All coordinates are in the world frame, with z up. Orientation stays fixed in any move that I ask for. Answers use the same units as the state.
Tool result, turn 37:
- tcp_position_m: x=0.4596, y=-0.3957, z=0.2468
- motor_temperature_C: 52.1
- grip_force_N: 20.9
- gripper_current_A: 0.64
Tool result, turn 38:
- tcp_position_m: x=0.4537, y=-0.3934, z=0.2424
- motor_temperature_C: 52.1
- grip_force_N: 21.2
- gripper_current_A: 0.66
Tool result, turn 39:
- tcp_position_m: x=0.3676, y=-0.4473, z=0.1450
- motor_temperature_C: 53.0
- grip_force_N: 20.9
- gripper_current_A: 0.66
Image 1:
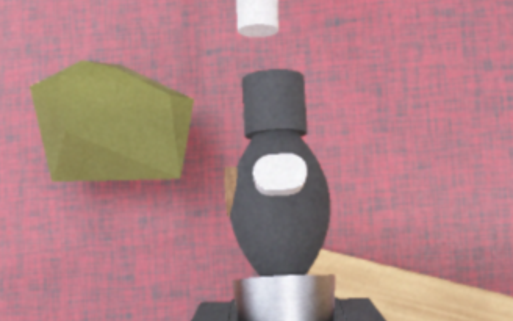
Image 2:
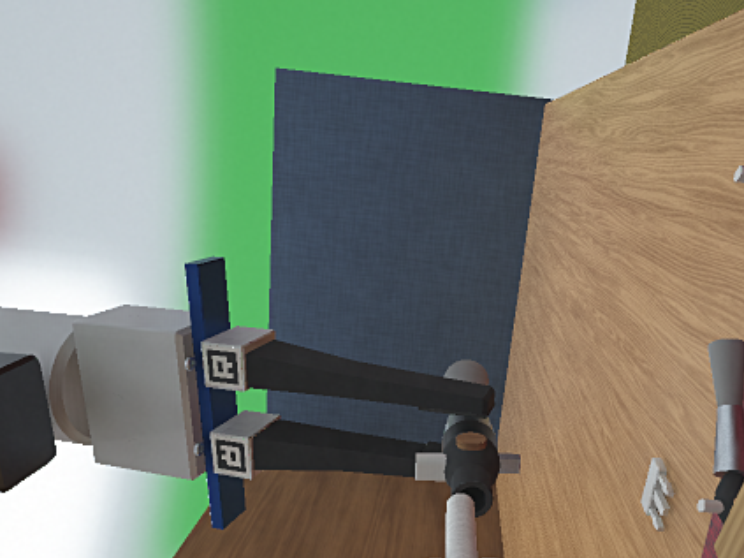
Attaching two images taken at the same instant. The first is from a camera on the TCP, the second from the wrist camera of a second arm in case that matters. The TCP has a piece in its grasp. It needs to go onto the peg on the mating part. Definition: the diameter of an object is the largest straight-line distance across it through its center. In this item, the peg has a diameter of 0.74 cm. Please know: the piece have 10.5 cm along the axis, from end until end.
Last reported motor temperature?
53.0 C
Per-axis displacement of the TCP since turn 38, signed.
x=-0.0861, y=-0.0539, z=-0.0974
